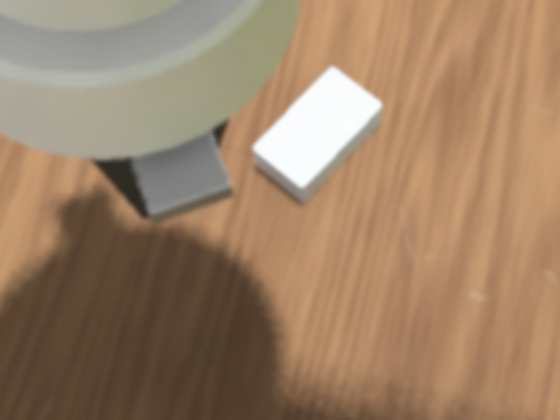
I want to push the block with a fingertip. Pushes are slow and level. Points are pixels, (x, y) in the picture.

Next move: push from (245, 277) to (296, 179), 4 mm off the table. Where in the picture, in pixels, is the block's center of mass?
(318, 134)

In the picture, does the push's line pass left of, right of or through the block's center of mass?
Through it

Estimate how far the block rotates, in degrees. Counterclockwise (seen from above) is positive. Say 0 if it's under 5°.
0
